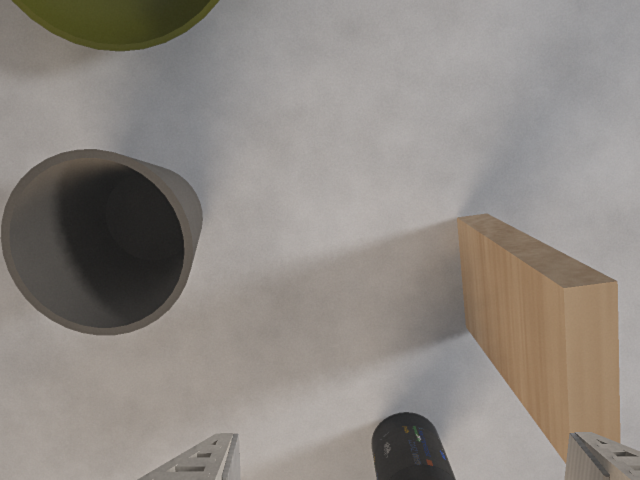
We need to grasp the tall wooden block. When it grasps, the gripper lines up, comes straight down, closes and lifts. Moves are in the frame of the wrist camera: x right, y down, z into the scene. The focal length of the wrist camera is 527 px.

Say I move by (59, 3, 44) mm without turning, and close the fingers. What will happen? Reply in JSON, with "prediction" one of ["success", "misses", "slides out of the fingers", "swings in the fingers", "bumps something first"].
{"prediction": "success"}

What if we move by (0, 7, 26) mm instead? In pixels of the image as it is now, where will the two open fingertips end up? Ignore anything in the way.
(252, 445) and (527, 444)
